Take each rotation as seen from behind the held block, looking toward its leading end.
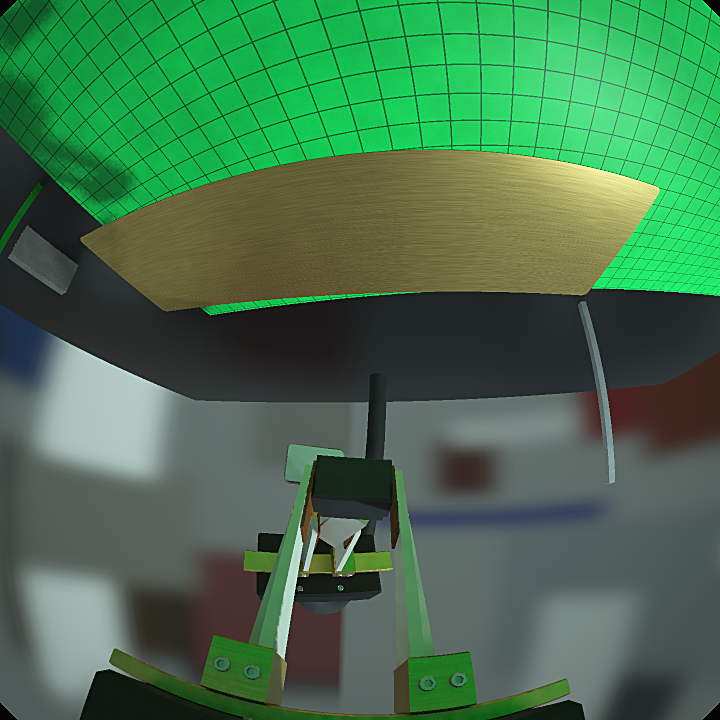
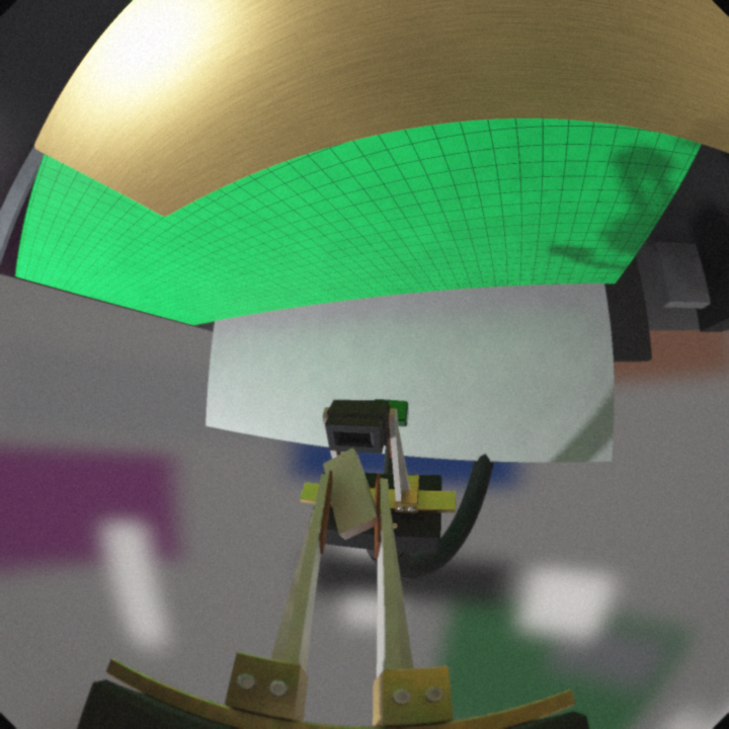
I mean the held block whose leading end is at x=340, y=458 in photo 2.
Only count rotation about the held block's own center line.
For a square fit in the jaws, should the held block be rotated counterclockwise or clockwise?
Clockwise
